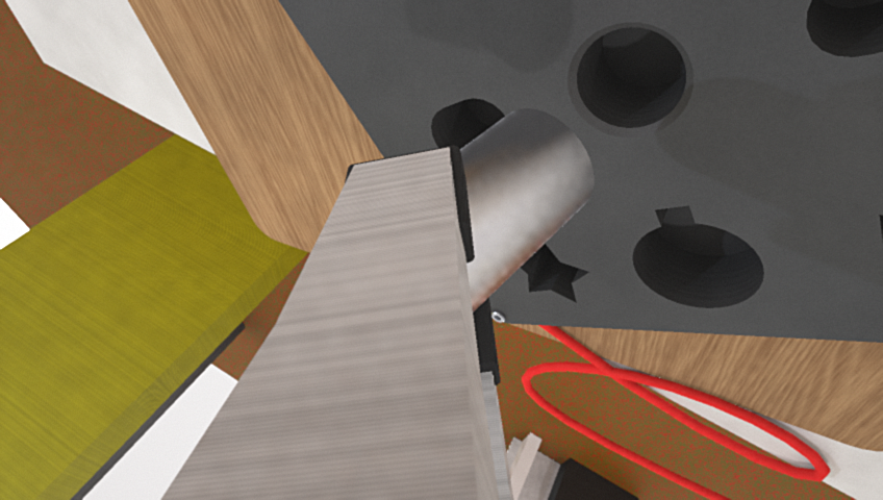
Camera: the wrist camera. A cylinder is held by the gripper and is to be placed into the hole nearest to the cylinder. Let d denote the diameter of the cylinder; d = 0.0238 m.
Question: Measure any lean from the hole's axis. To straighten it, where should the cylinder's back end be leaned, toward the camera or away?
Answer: It should be leaned toward the camera.
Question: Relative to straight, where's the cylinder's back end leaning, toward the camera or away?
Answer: It's leaning away from the camera.
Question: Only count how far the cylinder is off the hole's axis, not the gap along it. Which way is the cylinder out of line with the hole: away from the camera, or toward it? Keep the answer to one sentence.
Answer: It is out of line away from the camera.
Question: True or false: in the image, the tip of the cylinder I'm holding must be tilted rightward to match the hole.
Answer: False
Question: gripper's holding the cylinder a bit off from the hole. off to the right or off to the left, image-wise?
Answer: to the left
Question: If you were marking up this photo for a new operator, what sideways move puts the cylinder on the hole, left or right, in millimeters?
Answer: Right, 6.2 mm
